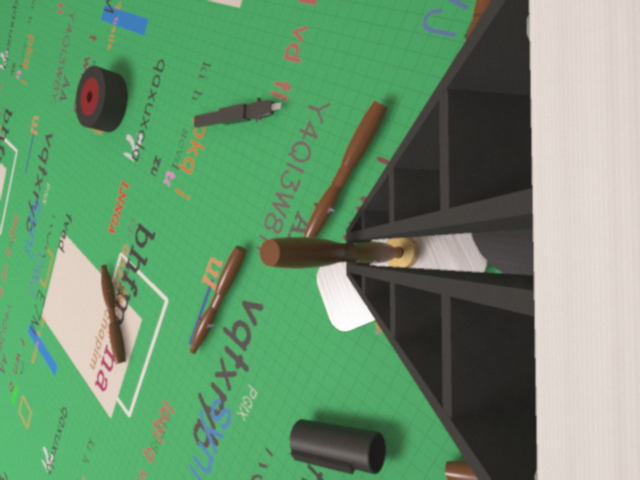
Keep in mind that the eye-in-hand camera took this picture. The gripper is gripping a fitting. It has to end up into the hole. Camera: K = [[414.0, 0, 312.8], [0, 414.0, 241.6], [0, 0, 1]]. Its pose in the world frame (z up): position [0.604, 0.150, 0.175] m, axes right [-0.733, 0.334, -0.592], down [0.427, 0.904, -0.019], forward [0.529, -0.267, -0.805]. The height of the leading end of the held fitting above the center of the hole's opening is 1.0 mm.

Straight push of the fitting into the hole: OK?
Yes. It's lined up and straight, so push it straight in.
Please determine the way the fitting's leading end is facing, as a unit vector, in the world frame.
[0.00, 0.00, -1.00]
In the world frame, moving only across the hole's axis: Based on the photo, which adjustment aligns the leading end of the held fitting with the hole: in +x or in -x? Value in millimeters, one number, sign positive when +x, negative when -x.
0
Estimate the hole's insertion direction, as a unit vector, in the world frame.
[0.00, 0.00, -1.00]
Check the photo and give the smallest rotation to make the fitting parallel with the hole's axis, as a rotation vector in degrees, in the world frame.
[0, 0, 0]
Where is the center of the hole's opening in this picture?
(398, 252)
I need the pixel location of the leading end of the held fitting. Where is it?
(397, 252)
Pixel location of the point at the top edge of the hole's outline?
(398, 246)
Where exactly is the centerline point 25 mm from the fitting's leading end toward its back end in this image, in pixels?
(370, 252)
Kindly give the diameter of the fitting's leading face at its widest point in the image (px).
11
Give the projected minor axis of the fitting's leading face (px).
10
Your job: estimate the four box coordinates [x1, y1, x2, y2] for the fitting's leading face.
[392, 246, 402, 258]
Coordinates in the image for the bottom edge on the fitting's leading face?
(397, 258)
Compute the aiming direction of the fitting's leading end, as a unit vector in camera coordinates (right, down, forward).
[0.59, 0.02, 0.81]
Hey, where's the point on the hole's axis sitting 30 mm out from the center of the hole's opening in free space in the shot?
(365, 252)
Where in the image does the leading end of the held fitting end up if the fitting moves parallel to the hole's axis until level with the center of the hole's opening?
(398, 252)
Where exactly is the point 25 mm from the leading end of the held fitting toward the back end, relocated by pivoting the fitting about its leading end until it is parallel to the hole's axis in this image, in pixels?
(370, 252)
